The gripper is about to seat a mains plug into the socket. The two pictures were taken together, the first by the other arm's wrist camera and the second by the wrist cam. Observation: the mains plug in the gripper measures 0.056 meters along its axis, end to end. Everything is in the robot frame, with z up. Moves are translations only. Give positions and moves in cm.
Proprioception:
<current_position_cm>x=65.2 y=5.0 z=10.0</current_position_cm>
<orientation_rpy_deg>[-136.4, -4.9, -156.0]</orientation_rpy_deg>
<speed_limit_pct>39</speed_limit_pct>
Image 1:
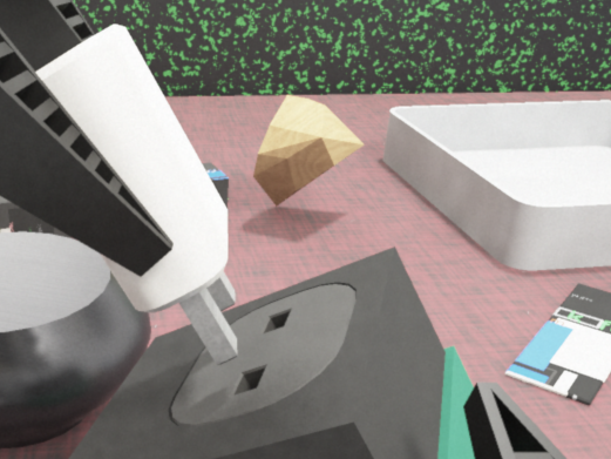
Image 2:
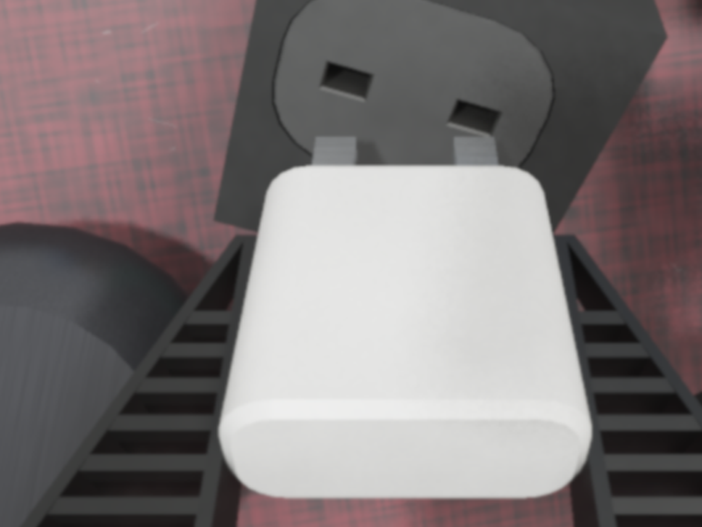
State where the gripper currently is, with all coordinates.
x=65.2 y=5.0 z=10.0
